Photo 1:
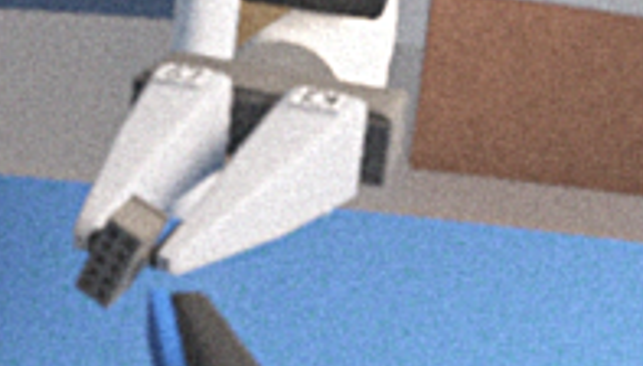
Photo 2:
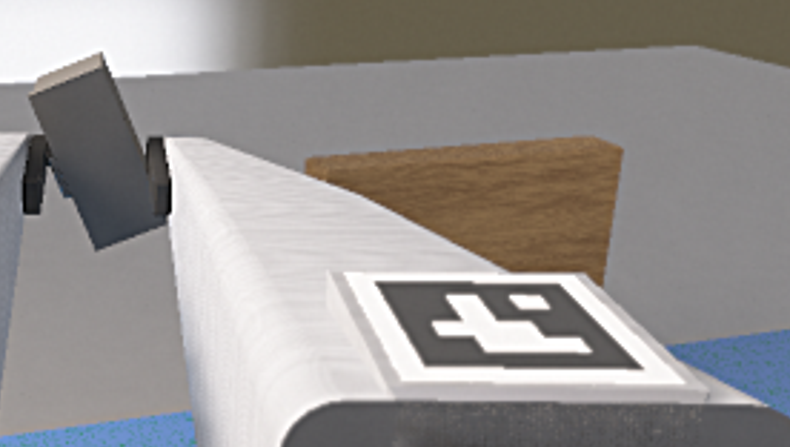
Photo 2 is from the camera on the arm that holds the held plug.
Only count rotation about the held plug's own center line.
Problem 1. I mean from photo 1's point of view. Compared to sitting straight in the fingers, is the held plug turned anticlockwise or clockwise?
Clockwise
